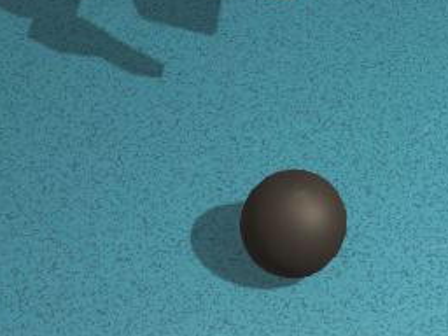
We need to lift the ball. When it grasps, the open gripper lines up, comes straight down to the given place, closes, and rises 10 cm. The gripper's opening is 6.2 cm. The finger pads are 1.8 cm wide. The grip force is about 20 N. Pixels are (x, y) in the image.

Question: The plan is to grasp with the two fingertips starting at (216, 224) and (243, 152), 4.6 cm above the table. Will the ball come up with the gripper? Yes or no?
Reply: No
